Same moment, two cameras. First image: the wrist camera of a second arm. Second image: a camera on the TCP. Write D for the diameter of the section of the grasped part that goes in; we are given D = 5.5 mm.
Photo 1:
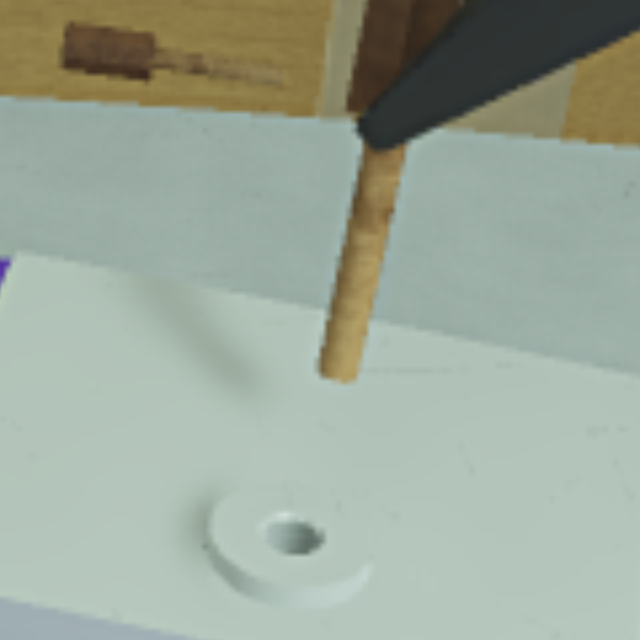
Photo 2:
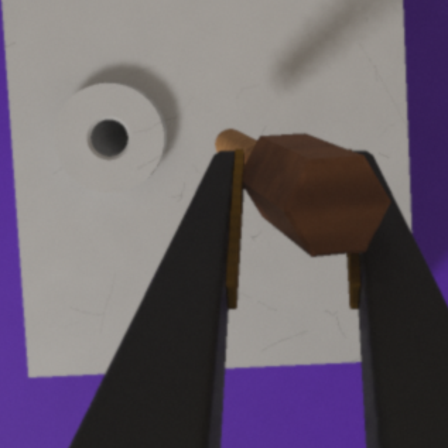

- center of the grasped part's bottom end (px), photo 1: (336, 375)
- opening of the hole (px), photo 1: (292, 533)
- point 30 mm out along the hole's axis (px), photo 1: (325, 338)
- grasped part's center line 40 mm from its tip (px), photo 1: (398, 82)
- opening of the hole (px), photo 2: (108, 138)
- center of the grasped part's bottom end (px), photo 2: (229, 143)
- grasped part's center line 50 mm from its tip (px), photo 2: (313, 192)
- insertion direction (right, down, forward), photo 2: [0.00, -0.07, 1.00]
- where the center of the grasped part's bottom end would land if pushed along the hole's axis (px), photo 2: (233, 138)
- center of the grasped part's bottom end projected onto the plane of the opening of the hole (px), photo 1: (326, 429)
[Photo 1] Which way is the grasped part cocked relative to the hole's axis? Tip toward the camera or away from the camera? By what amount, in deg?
toward, 16.1°
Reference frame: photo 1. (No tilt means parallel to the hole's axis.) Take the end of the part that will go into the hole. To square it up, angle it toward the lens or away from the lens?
Away from the lens
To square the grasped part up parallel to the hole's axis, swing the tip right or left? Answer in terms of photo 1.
right
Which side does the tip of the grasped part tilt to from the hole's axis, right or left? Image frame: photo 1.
left
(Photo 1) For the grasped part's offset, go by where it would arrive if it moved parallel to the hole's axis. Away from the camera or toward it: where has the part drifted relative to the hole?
Away from it
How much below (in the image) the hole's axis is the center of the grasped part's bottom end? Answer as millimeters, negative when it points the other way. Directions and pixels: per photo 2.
0.1
